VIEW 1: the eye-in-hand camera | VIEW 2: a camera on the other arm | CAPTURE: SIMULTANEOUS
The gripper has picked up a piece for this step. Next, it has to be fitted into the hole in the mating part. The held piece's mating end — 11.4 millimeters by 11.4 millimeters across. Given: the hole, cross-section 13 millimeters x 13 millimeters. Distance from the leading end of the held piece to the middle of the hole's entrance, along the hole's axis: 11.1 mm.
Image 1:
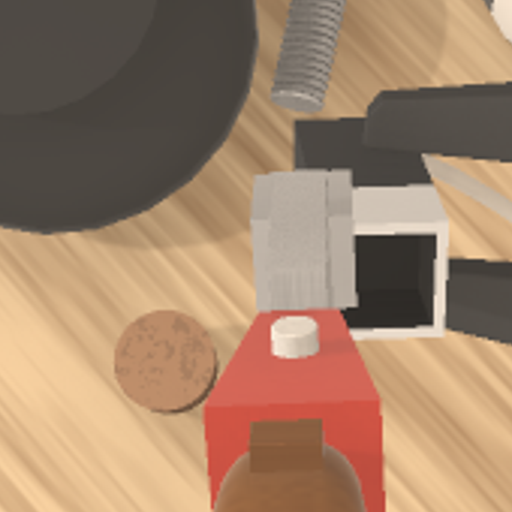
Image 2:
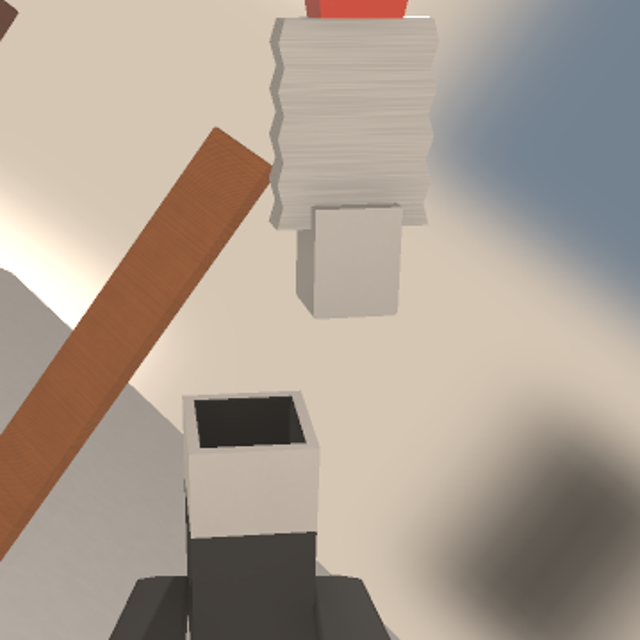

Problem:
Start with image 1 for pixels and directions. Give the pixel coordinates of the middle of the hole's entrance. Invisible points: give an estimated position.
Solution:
(383, 282)

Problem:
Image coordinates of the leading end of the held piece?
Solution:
(305, 214)

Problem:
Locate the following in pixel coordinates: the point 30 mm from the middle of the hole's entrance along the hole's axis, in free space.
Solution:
(417, 392)

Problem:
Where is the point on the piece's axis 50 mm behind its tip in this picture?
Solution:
(300, 417)

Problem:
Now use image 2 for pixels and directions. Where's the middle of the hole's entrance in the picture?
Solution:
(248, 420)

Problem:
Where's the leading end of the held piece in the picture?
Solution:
(345, 306)

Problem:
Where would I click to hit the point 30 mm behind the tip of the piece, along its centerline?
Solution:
(352, 76)

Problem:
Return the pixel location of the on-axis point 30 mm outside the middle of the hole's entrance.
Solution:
(248, 196)

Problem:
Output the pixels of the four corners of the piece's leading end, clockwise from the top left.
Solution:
(298, 297), (373, 294), (394, 315), (315, 319)

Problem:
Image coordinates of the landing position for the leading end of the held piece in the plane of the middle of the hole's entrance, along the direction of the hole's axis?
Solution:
(341, 379)

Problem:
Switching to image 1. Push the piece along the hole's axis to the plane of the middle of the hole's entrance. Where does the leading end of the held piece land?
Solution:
(297, 180)

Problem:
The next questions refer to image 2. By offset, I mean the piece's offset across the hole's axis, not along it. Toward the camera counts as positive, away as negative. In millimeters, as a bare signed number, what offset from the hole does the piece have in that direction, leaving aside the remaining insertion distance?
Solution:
-13.3

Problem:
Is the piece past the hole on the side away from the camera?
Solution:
Yes

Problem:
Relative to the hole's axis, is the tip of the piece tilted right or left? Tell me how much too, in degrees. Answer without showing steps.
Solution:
Right, 1°

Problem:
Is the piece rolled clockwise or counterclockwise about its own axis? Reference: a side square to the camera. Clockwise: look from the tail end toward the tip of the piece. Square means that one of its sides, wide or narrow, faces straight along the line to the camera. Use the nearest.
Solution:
Counterclockwise

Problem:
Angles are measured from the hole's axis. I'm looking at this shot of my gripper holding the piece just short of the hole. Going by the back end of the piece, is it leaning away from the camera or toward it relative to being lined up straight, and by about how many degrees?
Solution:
Away from the camera, 6°

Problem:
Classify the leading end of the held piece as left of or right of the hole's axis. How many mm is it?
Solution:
Right, 12.5 mm

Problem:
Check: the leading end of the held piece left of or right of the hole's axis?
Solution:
Right

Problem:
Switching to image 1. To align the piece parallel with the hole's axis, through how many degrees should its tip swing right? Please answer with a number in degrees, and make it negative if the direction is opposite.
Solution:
-6
